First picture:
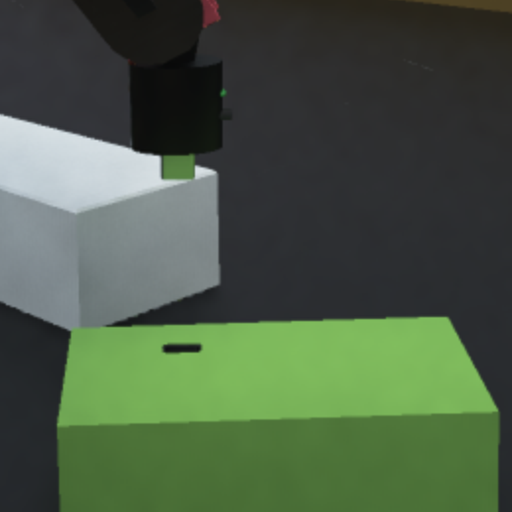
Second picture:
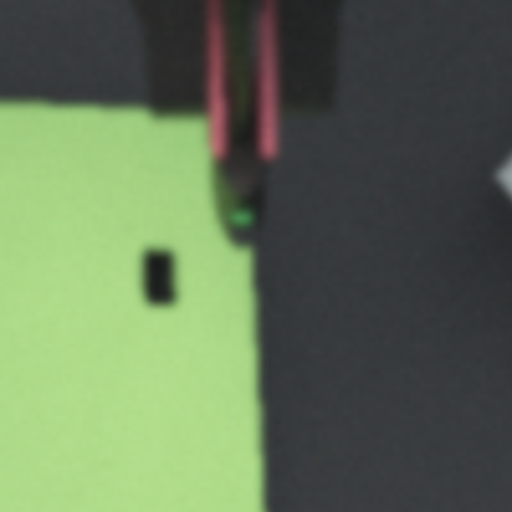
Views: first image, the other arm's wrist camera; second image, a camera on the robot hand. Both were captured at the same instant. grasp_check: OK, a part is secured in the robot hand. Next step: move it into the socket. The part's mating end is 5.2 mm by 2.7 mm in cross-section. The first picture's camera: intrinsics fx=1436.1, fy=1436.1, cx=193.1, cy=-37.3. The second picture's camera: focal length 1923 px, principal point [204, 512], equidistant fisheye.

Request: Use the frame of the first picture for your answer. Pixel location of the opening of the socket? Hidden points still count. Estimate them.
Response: [182, 348]
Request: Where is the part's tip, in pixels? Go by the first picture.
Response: [177, 175]
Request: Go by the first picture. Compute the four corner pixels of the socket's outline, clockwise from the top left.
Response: [163, 344], [199, 343], [200, 351], [164, 352]
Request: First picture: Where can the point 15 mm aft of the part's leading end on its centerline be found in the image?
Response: [175, 87]
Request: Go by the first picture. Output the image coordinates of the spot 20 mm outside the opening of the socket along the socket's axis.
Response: [179, 221]
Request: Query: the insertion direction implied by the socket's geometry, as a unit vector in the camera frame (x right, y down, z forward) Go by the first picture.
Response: [0.02, 0.99, 0.13]
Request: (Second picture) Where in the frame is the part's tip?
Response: [237, 190]
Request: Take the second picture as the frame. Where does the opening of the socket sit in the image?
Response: [159, 277]
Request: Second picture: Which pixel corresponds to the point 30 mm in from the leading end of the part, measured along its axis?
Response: [240, 56]
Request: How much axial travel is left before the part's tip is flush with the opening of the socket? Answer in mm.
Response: 27.2 mm
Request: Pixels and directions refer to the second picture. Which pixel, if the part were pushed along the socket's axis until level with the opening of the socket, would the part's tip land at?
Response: [159, 277]
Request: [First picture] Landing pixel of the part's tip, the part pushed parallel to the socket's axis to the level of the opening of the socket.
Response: [182, 348]
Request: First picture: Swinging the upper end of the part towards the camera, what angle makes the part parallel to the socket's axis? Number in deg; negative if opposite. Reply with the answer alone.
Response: -16
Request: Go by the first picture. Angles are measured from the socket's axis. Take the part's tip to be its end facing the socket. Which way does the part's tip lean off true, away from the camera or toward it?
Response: Away
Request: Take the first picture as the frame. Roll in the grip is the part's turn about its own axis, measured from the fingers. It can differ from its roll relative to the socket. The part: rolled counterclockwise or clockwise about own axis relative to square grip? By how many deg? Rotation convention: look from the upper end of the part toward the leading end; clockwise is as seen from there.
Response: 0 degrees
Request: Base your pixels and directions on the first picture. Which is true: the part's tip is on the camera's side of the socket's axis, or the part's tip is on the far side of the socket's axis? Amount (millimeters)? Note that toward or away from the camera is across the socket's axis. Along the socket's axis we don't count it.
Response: 0.0 mm
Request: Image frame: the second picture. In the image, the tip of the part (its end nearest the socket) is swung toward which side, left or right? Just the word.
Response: right
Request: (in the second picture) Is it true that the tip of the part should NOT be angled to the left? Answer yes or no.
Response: no
